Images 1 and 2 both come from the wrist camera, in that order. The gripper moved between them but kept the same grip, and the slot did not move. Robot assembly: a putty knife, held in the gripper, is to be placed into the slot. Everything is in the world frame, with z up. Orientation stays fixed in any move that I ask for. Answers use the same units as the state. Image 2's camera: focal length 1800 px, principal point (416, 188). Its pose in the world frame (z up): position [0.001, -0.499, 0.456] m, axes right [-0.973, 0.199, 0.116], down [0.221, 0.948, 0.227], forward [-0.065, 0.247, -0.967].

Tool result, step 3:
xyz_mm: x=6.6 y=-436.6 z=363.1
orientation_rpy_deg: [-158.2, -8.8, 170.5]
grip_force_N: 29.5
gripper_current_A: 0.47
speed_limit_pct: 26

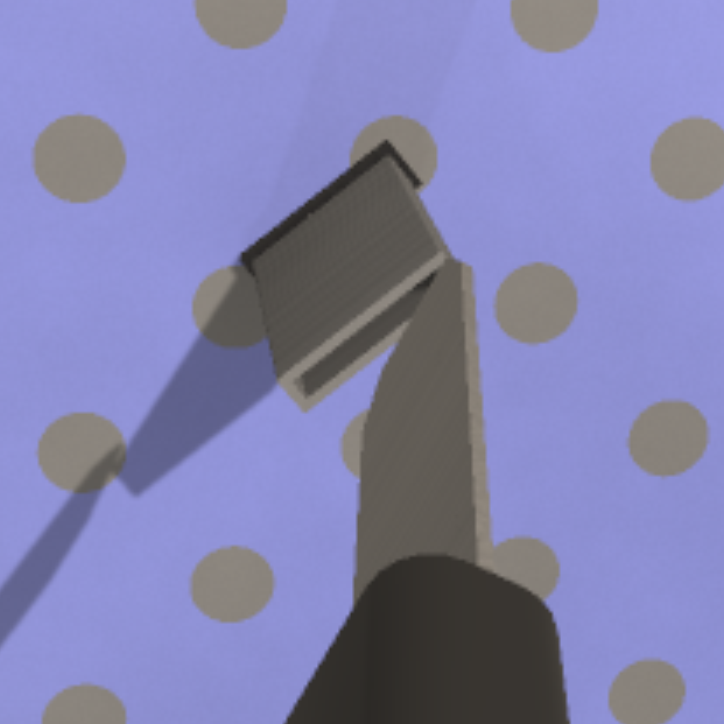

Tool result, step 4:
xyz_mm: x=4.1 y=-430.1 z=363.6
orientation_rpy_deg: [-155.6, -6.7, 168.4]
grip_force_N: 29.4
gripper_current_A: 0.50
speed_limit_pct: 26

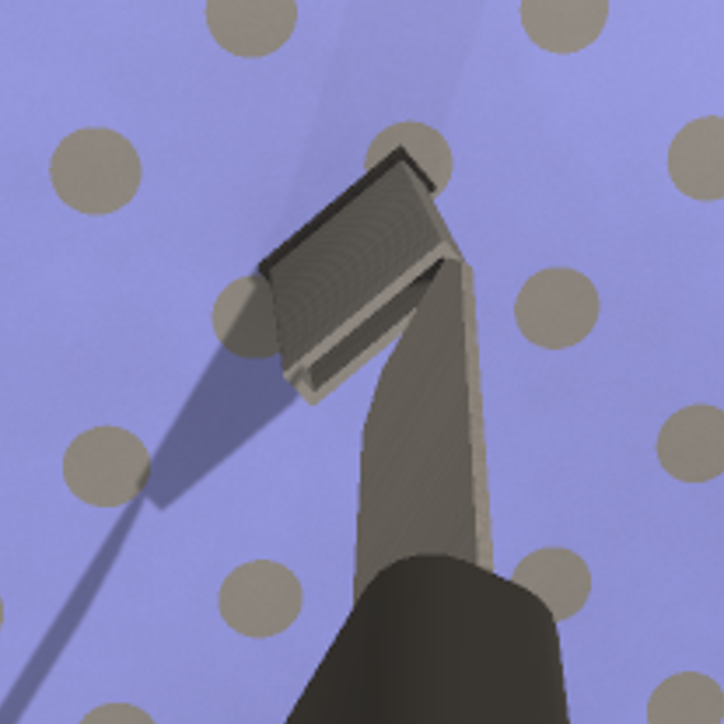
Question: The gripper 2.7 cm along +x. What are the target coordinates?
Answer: x=31.1 y=-430.1 z=363.6
